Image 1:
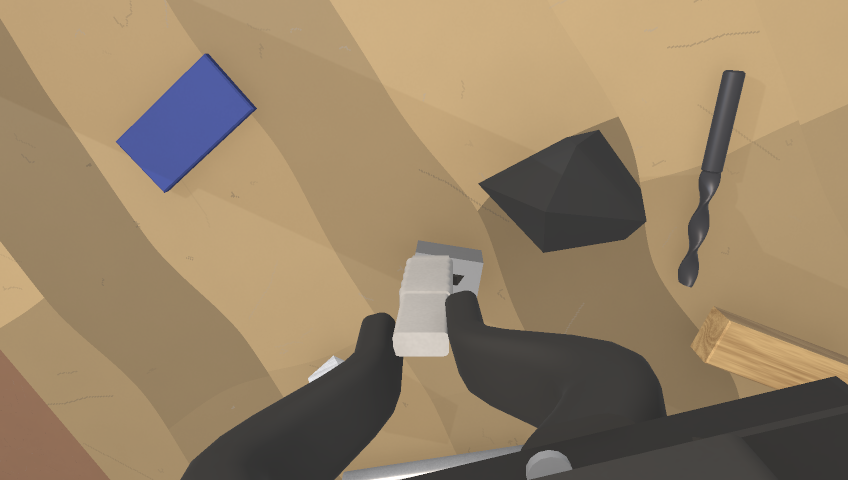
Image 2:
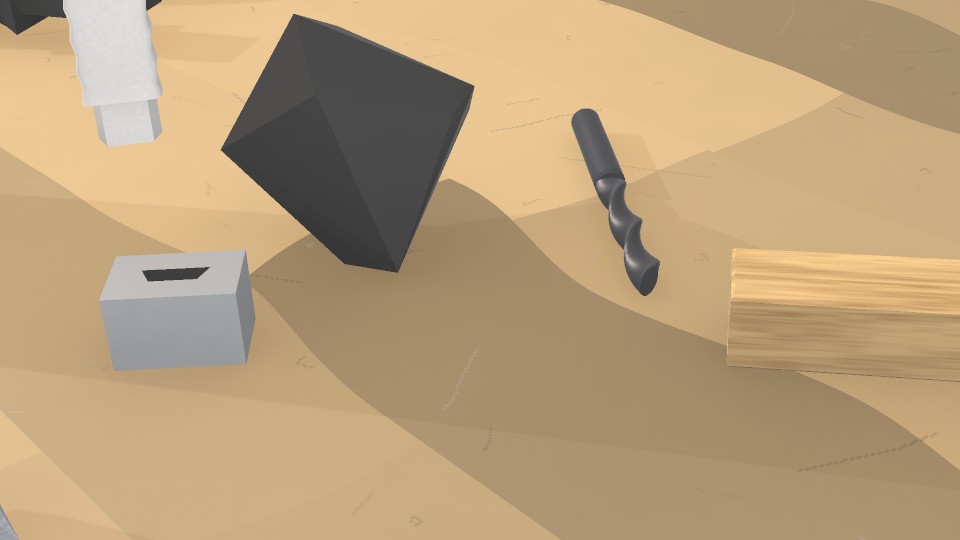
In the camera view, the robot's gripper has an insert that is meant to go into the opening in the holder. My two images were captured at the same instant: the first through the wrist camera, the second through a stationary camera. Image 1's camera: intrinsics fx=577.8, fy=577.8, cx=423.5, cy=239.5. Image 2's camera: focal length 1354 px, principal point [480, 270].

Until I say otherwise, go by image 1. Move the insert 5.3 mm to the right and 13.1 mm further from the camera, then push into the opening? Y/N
No. Roll the insert 10.0 degrees clockwise, as seen from its tail end. Then make that move, and push it straight in.
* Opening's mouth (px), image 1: [445, 278]
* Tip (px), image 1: [430, 260]
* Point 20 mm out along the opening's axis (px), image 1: [445, 300]
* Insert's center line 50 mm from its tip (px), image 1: [422, 330]
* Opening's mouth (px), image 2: [174, 274]
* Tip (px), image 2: [131, 140]
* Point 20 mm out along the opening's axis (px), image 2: [156, 173]
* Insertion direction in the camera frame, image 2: [0.04, 0.86, 0.51]
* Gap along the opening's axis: 20.7 mm
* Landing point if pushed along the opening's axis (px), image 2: [150, 241]
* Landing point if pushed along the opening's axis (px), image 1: [433, 241]
